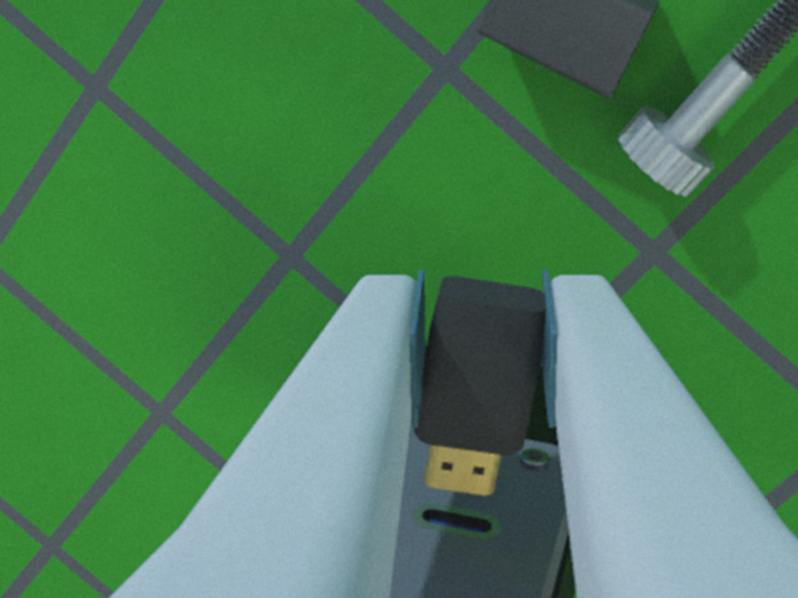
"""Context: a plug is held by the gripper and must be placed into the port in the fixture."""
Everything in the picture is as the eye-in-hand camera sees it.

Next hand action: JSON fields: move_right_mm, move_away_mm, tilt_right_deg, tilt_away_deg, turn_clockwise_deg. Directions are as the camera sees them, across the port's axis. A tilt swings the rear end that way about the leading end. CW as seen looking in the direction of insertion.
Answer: {"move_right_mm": 0.1, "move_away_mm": 2.1, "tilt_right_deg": -5, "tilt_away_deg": 0, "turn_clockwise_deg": 13}

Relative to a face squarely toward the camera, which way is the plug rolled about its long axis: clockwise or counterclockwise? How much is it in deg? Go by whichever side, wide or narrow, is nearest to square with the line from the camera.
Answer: 5 degrees counterclockwise
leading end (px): (458, 486)
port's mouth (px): (456, 520)
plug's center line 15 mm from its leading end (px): (479, 373)
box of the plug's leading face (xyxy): [423, 477, 493, 496]
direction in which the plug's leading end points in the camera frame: [-0.16, 0.93, 0.33]
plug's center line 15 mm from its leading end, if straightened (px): (468, 372)
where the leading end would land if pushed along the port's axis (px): (454, 531)
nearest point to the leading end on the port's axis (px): (460, 476)
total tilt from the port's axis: 5 degrees
